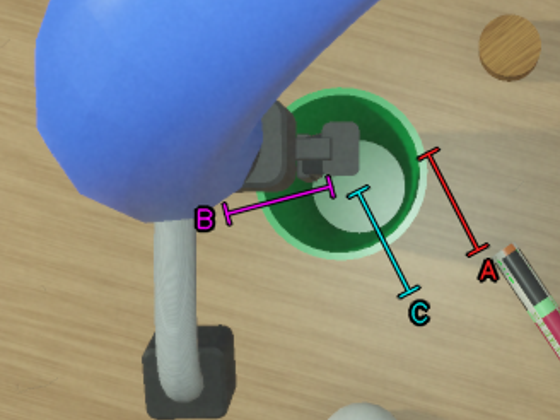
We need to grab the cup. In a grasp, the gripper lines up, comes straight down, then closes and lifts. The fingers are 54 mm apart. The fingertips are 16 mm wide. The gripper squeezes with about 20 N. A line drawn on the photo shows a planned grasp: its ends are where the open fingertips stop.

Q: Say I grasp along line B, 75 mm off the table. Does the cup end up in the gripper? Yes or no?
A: Yes
